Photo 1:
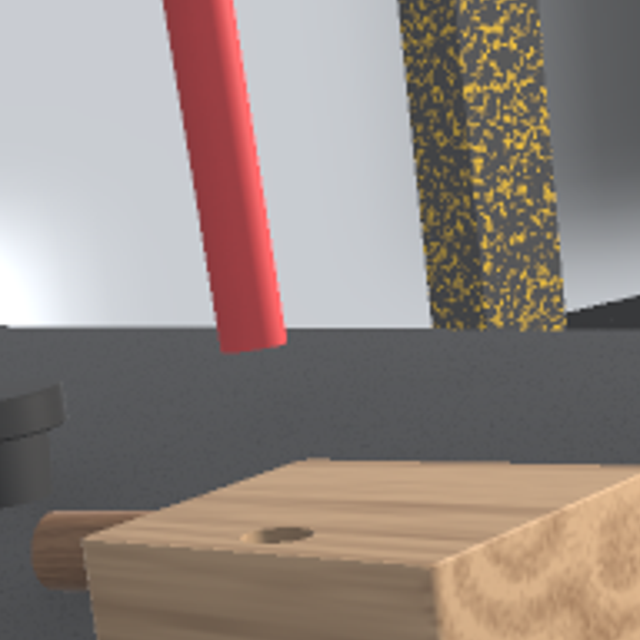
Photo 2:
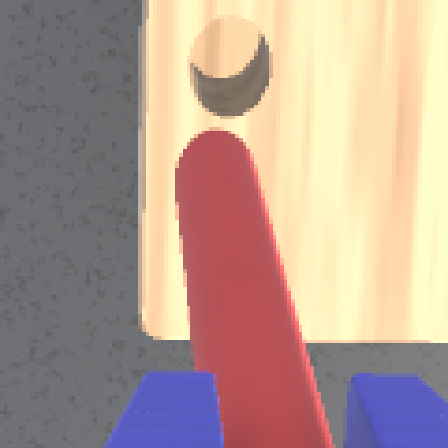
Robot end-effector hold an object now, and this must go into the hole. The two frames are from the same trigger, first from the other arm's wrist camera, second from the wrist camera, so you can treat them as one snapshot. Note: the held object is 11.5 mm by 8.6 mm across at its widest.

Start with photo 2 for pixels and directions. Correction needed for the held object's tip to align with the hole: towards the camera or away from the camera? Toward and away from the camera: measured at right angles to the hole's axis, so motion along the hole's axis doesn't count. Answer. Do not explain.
towards
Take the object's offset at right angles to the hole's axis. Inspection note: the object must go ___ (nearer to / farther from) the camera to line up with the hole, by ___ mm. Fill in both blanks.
Nearer to, 2.5 mm
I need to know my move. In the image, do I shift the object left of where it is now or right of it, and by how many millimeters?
Right of it, 4.0 mm
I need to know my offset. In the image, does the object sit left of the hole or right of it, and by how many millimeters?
Left of it, 4.0 mm
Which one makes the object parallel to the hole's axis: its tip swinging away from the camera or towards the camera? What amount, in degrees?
towards, 2°
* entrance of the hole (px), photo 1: (276, 535)
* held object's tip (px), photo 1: (253, 347)
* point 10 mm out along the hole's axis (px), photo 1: (269, 476)
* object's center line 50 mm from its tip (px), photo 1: (201, 25)
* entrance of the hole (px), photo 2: (229, 66)
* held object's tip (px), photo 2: (215, 181)
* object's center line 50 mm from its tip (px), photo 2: (254, 386)
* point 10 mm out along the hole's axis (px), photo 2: (235, 90)
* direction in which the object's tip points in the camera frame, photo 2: [0.00, -0.22, 0.98]
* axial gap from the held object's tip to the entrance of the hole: 32.0 mm
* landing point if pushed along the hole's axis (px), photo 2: (201, 92)
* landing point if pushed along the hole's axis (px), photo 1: (278, 541)
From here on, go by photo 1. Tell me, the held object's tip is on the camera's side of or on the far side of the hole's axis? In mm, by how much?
camera's side, 4.7 mm
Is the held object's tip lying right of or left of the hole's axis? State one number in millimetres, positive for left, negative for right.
-0.2
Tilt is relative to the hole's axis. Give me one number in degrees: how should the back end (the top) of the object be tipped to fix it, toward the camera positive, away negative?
+2°
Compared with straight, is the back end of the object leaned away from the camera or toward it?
Away from the camera
